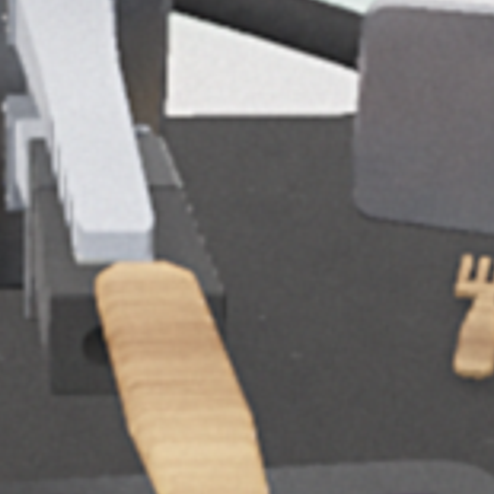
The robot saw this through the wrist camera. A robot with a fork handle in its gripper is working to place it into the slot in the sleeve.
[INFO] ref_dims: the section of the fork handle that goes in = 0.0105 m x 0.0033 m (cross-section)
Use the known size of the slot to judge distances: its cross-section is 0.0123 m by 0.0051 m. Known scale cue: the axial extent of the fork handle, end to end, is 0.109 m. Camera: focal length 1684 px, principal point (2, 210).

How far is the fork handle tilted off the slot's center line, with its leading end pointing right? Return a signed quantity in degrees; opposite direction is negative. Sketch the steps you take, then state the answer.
Leading end at (140, 271)
30 mm back along its center line: (181, 394)
If it were straight, that would be at (176, 394)
The difference has a component of 4.8 px right
At about 11.32 px/mm, that's 4.8 / 11.32 = 0.4 mm
Its rear end leans asin(0.4 / 30) = 1° that way, so its leading end points left
Answer: -1

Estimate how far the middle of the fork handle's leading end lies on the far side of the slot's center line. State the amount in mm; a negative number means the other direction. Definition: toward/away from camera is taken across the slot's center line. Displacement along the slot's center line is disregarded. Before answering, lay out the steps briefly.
Leading end at (140, 271), slot at (136, 345)
Gap along the axis ≈ 6.4 mm
Pushed straight in, it lands at (134, 249)
Its miss has a component of 93.0 px to the near side
Scale that way ≈ 8.38 px/mm
Offset = 93.0 / 8.38 = 11.1 mm
Answer: -11.1

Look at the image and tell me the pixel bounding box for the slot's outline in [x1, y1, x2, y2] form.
[82, 324, 191, 366]

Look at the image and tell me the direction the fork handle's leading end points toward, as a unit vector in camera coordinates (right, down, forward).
[-0.04, -0.33, 0.94]

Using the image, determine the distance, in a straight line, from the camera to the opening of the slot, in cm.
18.9 cm

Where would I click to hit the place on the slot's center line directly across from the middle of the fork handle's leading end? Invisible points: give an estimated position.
(142, 369)
